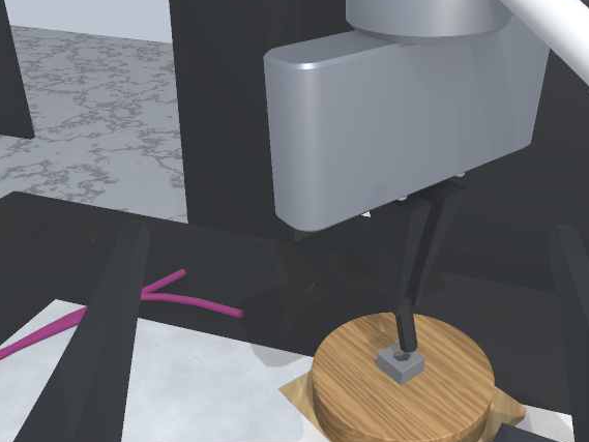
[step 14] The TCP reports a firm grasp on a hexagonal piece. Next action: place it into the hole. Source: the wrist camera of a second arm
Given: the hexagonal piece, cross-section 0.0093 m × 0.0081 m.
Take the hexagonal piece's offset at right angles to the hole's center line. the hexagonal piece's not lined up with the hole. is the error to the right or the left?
to the right

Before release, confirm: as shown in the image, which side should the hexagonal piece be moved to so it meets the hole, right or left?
Left

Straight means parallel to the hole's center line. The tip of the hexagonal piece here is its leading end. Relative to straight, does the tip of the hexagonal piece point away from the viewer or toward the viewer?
toward

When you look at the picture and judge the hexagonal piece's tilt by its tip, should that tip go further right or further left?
The tip should go further left.

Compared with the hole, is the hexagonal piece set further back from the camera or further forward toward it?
Further forward
